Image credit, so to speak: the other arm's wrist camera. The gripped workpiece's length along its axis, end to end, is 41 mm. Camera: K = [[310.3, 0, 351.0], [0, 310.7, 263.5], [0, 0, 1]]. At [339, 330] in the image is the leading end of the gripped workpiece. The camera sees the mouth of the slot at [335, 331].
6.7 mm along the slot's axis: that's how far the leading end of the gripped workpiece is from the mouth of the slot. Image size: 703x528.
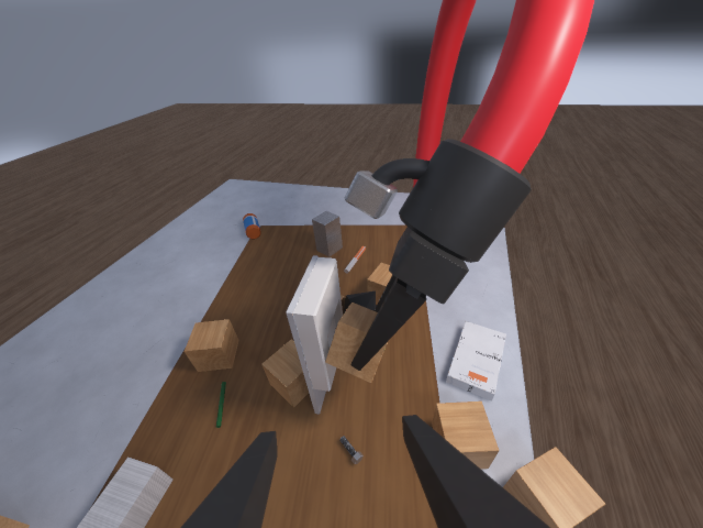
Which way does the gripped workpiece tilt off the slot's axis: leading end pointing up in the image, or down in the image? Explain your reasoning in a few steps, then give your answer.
Leading end at [339, 330]
30 mm back along its center line: [371, 344]
If it were straight, that would be at [373, 335]
The difference has a component of 9.8 px down in the image
At about 1.22 px/mm, that's 9.8 / 1.22 = 8.0 mm
Its tail end leans asin(8.0 / 30) = 15° that way, so its leading end points up in the image
Answer: Up

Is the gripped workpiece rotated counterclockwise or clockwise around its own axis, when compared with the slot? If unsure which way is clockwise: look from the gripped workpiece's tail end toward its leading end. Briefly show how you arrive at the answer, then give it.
Across its leading end, its midline runs from [332, 349] to [345, 310]
Matched to the slot, that would run from [336, 343] to [342, 316]
So it's rolled about 24° clockwise
Answer: Clockwise

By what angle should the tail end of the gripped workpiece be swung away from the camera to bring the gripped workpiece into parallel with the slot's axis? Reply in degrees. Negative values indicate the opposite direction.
-5
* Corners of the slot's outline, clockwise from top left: [339, 298], [342, 328], [332, 365], [327, 336]
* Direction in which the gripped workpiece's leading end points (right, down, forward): [-0.92, -0.36, 0.16]
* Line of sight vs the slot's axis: 77°
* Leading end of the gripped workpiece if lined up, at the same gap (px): [343, 332]
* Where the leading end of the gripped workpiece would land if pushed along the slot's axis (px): [331, 329]
